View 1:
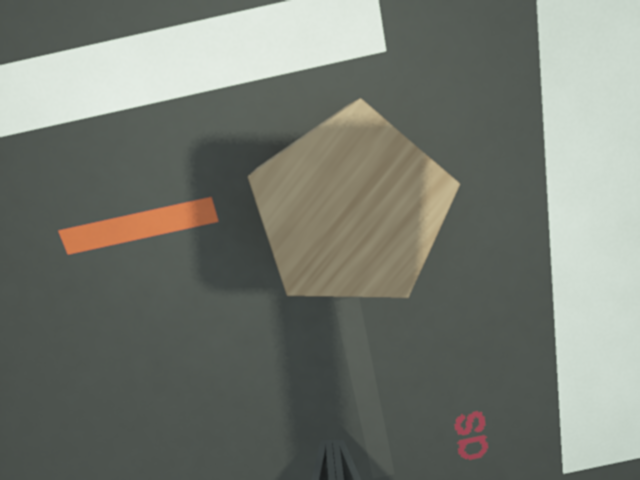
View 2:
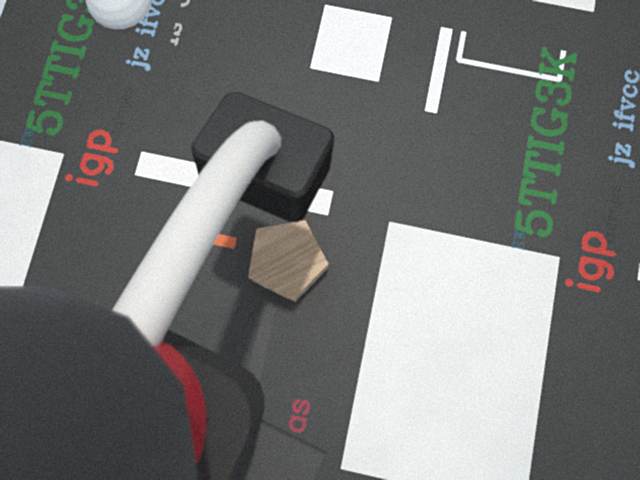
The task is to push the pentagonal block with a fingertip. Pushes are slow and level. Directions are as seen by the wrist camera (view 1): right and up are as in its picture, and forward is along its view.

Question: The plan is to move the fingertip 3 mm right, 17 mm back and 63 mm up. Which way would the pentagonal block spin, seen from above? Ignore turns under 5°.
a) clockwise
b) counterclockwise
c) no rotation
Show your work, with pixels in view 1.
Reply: The push goes from (331, 456) to (346, 240).
In view 1, it goes mostly up.
The center of mass is at (348, 205).
The push's line passes through the center of mass.
Pushing up, through the center of mass, slides it with almost no turn.
Answer: c

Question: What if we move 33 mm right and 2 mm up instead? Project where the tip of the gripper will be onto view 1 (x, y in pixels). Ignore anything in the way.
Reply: (443, 449)
